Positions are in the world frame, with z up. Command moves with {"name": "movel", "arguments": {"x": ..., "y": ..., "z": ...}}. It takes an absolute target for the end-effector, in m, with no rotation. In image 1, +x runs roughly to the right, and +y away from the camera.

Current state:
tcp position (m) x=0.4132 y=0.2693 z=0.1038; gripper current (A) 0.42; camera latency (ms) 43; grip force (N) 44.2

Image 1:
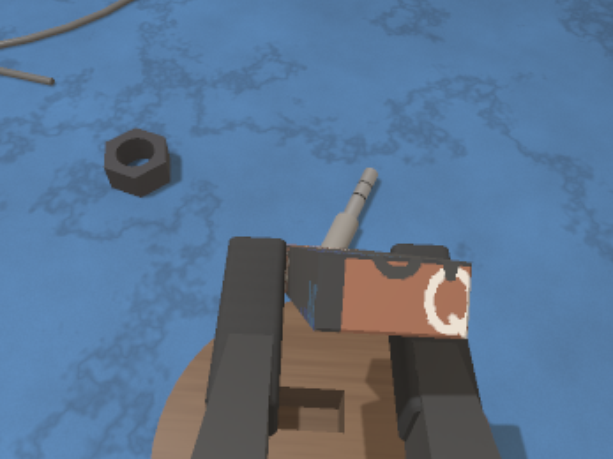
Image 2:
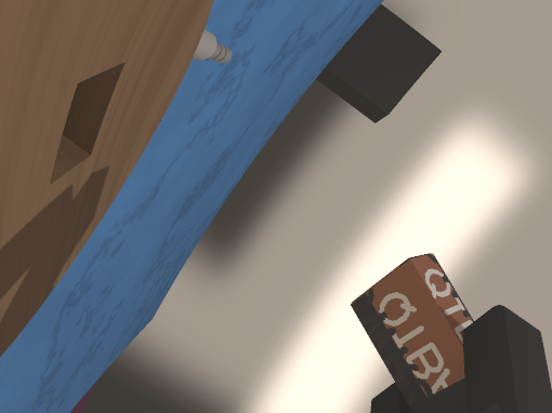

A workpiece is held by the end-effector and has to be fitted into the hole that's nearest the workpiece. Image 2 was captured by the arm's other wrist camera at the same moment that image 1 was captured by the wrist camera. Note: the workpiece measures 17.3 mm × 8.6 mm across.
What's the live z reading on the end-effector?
0.1038
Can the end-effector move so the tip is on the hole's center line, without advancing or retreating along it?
{"name": "movel", "arguments": {"x": 0.4147, "y": 0.2565, "z": 0.1038}}
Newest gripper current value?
0.42 A
